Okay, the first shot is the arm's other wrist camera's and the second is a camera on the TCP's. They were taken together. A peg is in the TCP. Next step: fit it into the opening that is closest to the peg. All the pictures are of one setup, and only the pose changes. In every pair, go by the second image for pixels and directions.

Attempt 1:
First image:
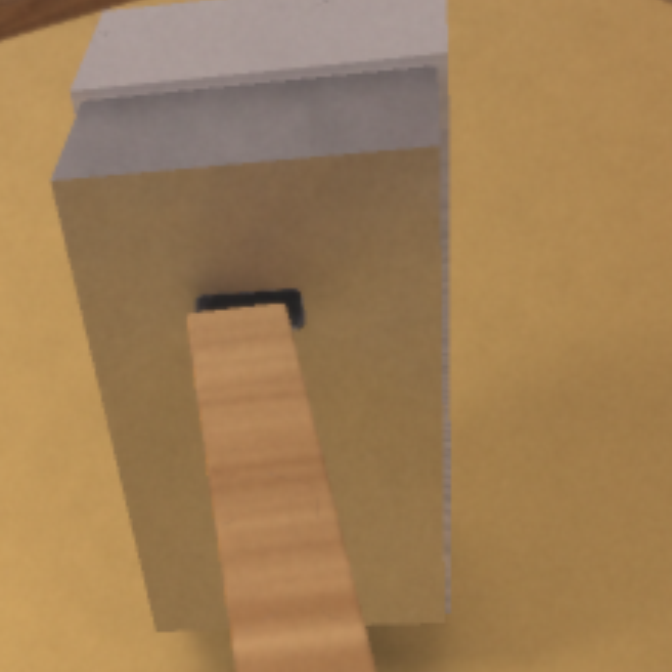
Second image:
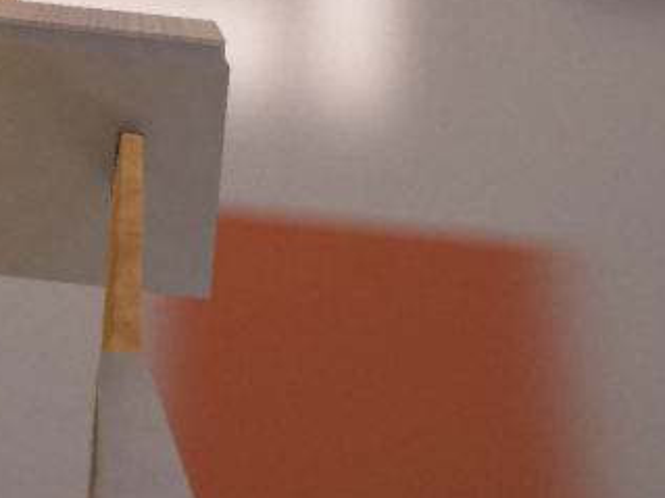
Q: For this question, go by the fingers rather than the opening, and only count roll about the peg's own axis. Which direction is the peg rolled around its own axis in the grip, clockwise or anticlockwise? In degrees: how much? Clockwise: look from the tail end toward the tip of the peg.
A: 0°
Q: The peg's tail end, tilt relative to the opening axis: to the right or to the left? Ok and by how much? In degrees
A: Left, 1°
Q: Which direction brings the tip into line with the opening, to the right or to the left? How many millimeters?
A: 0 mm
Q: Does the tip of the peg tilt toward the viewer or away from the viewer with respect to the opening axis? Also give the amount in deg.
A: Toward, 11°
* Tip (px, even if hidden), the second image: (128,161)
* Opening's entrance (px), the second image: (127,166)
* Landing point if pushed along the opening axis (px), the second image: (128,158)

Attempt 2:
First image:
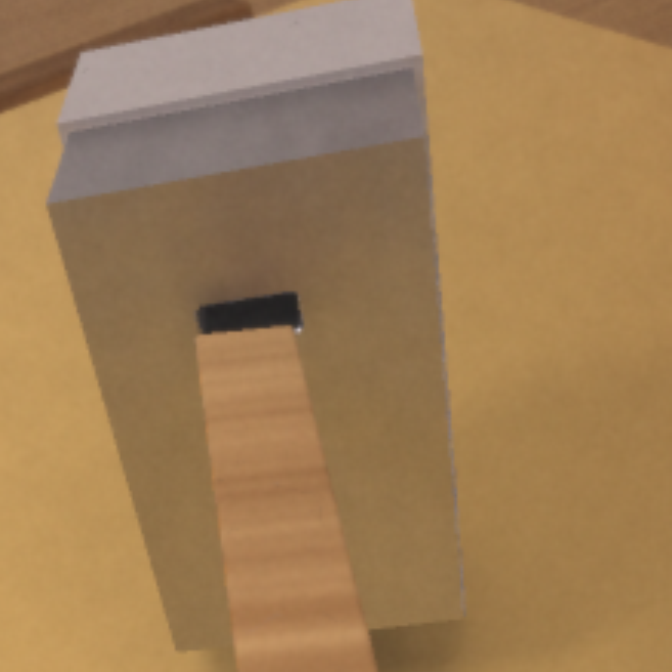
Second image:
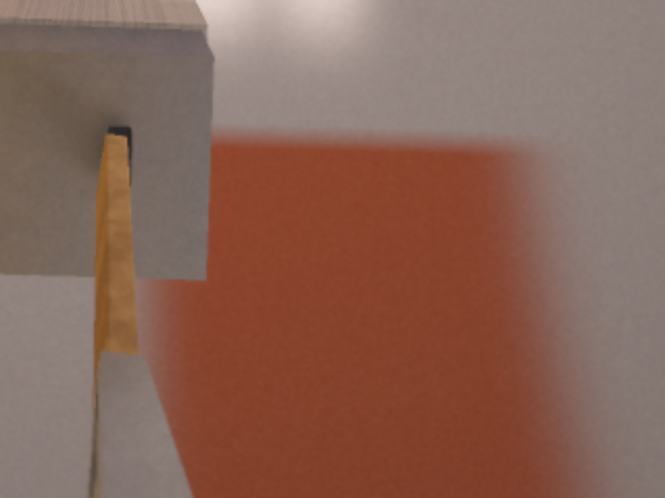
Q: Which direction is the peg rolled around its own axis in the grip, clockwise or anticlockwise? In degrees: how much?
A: 0°
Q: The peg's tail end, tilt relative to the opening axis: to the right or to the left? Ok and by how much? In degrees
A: 0°
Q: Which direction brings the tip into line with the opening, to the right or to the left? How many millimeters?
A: Right, 1 mm
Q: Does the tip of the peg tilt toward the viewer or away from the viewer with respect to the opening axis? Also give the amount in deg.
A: Toward, 7°
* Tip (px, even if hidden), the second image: (111,163)
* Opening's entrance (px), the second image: (118,160)
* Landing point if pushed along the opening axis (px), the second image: (111,156)

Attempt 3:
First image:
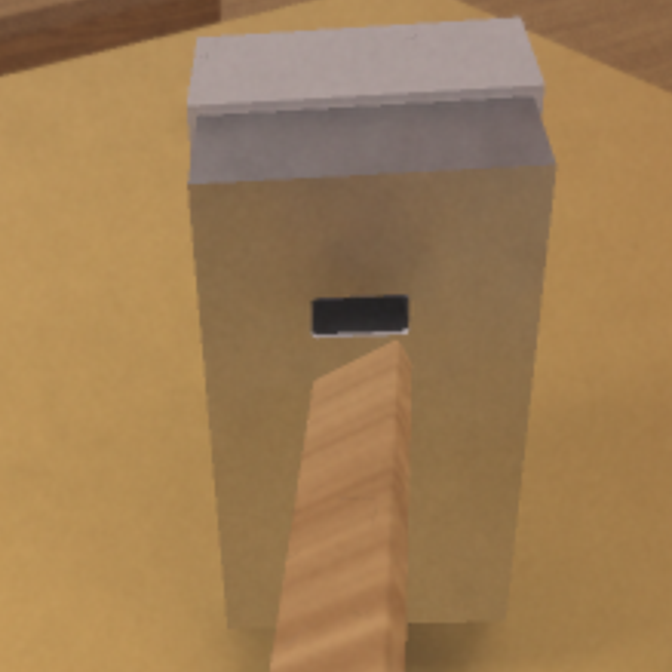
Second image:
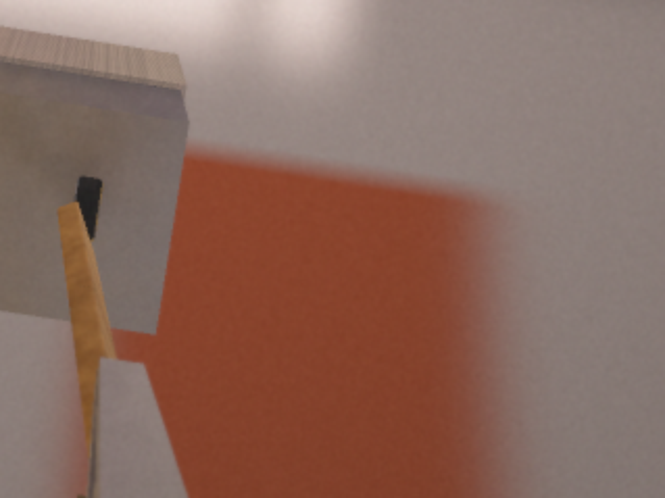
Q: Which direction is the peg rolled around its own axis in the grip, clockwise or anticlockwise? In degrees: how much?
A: Anticlockwise, 27°
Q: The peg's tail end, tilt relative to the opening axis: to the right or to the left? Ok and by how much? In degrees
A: Right, 6°
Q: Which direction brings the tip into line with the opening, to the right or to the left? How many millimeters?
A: Right, 2 mm
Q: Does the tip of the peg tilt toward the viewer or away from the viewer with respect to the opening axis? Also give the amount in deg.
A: Away, 4°
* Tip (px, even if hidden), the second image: (76,233)
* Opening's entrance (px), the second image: (86,209)
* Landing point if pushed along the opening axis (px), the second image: (78,207)

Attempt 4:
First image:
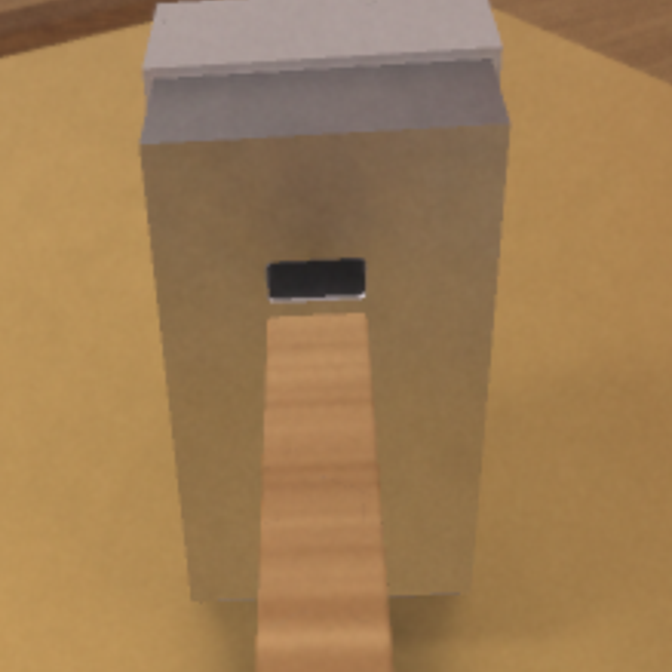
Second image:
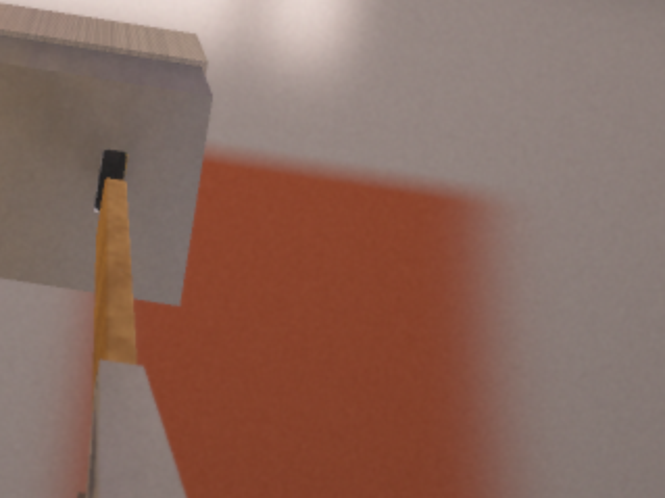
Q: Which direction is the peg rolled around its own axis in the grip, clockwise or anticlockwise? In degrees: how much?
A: 0°
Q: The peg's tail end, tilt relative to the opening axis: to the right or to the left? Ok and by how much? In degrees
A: 0°
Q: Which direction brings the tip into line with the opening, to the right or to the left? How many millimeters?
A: 0 mm
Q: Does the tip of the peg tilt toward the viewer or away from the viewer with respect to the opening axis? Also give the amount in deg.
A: 0°
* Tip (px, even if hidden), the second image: (111,209)
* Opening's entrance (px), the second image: (110,182)
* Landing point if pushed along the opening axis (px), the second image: (110,182)
